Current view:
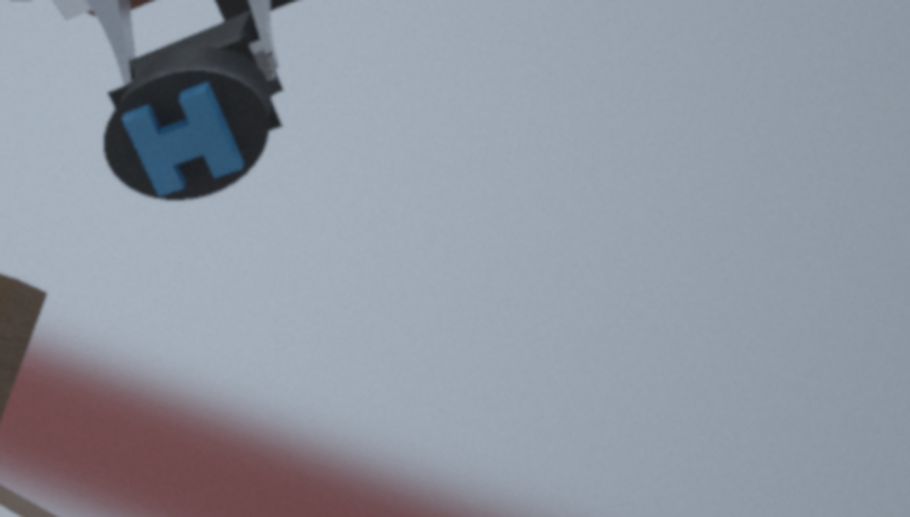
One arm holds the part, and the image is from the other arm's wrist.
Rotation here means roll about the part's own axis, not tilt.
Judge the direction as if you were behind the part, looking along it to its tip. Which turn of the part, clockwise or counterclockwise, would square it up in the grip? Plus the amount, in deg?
counterclockwise, 1 deg
